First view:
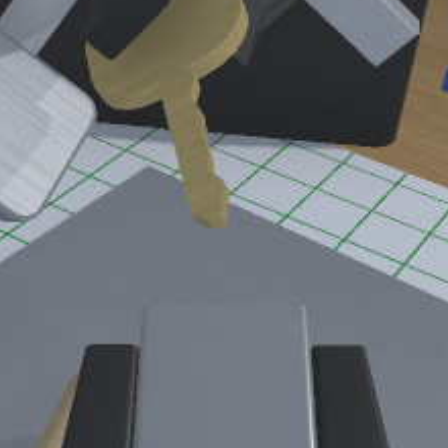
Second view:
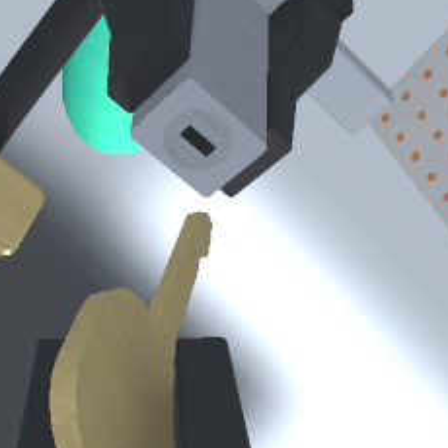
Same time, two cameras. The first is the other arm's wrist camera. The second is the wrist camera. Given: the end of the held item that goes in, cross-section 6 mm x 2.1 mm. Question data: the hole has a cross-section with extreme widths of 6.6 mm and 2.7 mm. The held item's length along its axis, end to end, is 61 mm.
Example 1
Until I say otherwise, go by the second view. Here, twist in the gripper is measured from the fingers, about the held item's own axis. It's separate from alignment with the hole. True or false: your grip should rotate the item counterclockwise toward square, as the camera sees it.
False
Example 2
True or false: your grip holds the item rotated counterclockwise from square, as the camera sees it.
True
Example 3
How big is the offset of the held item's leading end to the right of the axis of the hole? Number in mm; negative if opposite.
2
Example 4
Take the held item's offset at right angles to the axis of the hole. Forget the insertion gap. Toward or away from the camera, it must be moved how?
Away from the camera
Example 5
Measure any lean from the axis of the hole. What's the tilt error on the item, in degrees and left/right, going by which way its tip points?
9° right
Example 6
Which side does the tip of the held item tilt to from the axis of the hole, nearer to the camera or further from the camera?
further
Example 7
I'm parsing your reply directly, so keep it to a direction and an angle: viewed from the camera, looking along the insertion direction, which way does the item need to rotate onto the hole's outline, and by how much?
counterclockwise 25°
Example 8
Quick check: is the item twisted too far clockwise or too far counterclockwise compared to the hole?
clockwise
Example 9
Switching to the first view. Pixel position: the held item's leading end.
(217, 222)
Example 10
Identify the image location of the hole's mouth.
(225, 348)
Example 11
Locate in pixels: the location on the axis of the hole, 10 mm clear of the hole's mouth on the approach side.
(225, 288)
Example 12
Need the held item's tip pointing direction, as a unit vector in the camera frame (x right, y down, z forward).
[0.19, 0.78, -0.59]
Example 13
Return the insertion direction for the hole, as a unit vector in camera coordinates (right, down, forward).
[0.00, 0.80, -0.61]
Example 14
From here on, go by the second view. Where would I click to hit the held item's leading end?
(203, 219)
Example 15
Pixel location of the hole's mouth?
(198, 141)
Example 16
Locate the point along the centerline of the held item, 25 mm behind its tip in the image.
(169, 313)
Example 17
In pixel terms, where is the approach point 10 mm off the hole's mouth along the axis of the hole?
(195, 175)
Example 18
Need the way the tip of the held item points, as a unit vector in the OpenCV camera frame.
[0.25, -0.64, 0.73]
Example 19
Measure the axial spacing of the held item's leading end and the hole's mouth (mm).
27
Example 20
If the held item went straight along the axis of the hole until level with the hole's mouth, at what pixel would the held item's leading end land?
(210, 121)
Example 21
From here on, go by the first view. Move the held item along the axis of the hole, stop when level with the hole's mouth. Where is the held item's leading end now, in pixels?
(216, 370)
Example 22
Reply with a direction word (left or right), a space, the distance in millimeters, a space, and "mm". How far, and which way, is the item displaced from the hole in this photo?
left 1 mm
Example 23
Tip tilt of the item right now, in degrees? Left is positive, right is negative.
-11°
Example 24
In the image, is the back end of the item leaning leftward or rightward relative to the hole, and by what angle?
Leftward, 11°
